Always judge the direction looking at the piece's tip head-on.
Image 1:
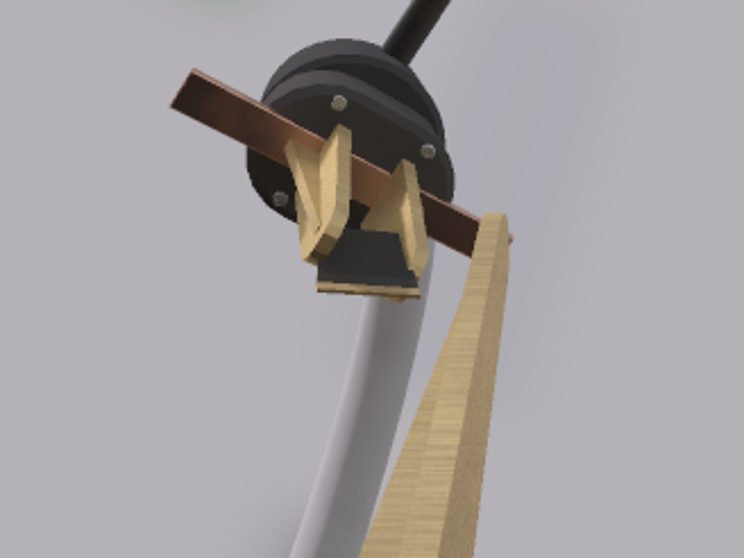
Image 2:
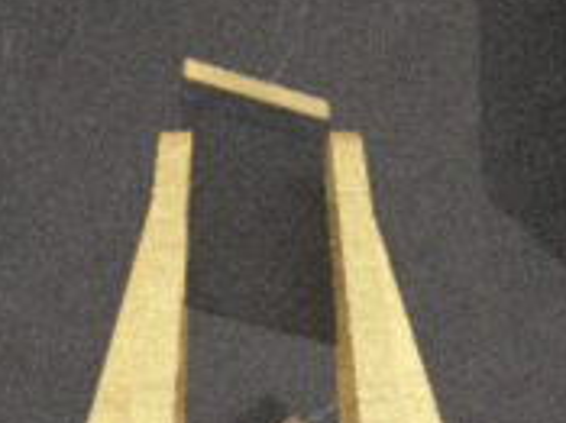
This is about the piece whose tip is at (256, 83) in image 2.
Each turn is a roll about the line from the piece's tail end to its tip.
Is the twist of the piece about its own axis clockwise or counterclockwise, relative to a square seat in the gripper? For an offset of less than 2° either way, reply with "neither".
Counterclockwise

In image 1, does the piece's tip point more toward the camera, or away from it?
Toward
